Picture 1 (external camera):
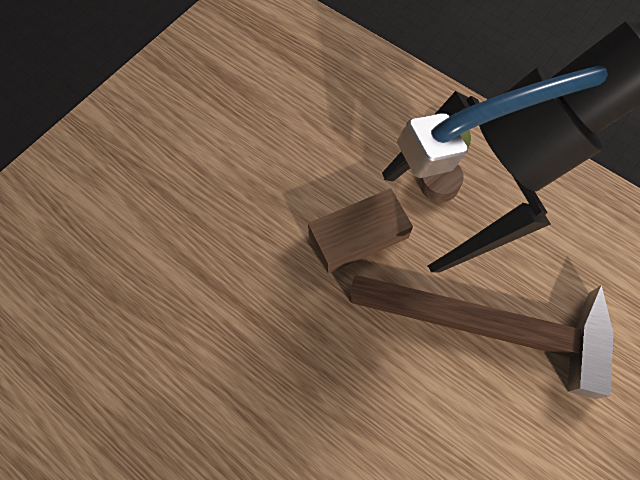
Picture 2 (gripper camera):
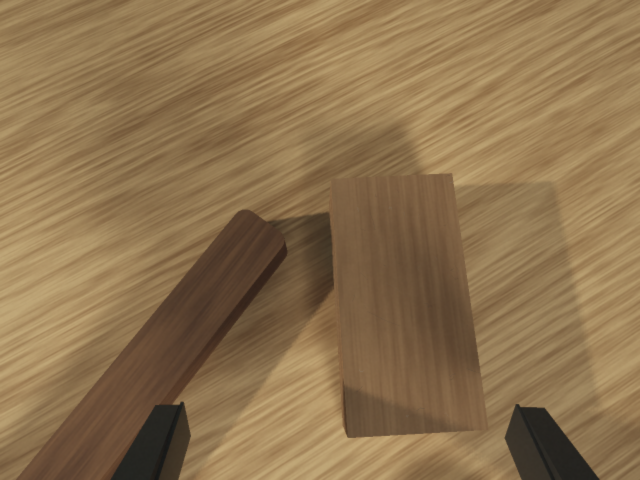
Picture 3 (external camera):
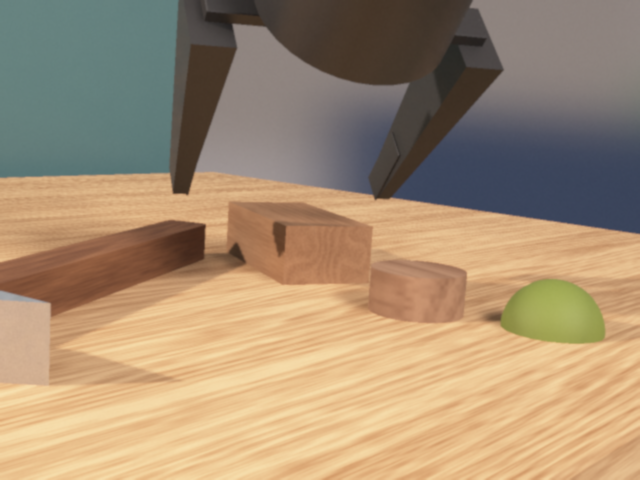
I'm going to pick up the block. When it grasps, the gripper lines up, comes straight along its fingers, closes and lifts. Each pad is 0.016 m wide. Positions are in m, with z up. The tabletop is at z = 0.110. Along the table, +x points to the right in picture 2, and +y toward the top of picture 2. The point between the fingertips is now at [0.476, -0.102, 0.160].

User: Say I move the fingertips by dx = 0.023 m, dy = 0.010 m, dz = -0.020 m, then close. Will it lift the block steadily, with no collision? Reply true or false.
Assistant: true

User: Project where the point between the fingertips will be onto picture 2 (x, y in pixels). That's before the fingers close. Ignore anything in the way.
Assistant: [409, 381]

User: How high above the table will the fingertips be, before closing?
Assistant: 0.030 m

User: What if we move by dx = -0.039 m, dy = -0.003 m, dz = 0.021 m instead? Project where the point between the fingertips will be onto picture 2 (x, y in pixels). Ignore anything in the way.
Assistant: [203, 444]

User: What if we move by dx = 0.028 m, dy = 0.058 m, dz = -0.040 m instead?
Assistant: [406, 261]

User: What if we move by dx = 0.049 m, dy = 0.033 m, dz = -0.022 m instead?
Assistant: [474, 317]
